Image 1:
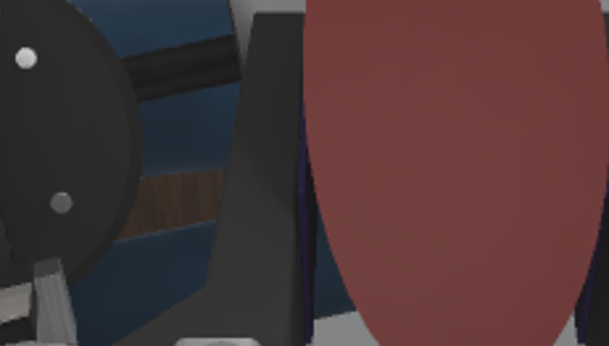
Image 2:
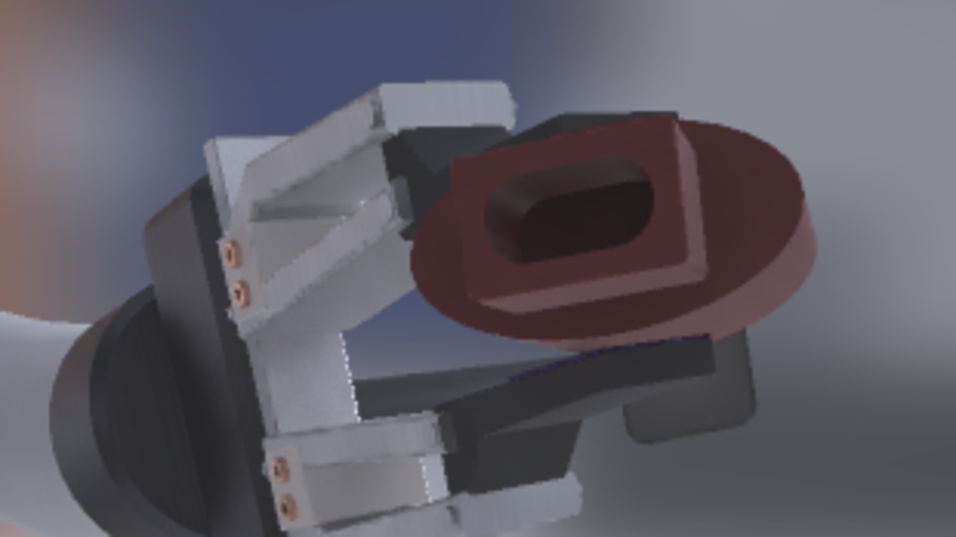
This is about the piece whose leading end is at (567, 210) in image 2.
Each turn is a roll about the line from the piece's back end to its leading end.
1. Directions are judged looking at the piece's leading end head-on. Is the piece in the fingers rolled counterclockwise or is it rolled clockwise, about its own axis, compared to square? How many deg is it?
2.5° clockwise
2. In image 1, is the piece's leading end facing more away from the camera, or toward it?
away
